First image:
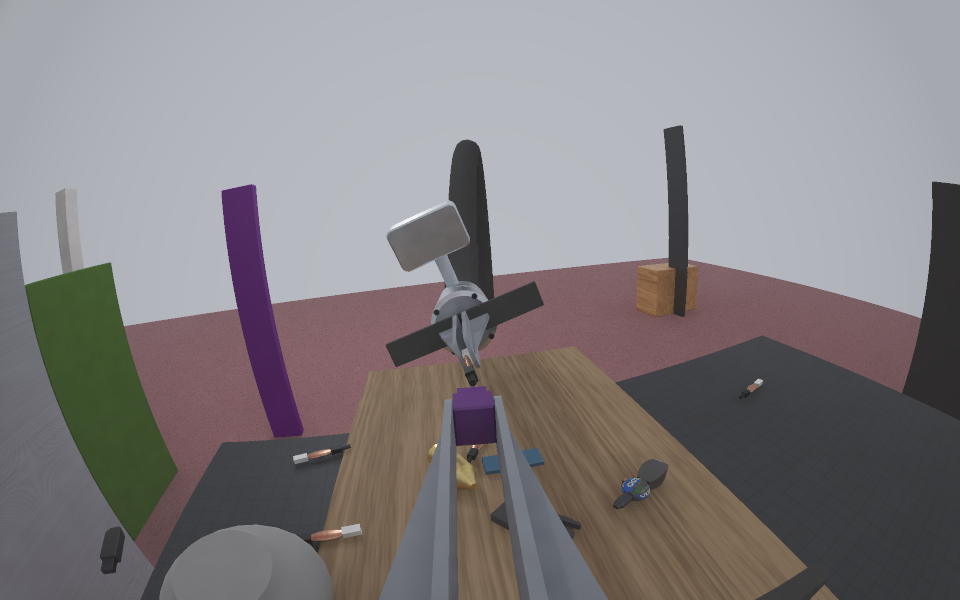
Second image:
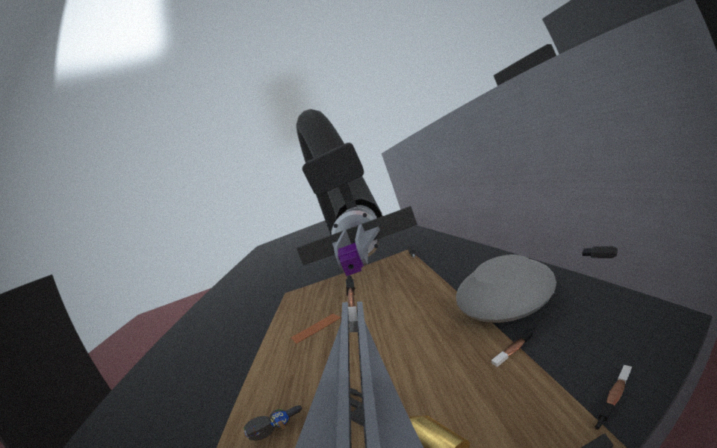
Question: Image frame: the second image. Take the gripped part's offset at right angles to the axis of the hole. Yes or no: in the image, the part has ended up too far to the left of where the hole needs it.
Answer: Yes
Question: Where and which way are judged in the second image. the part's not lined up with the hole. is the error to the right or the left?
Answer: to the left
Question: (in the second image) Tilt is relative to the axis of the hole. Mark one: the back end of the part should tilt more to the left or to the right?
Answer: left
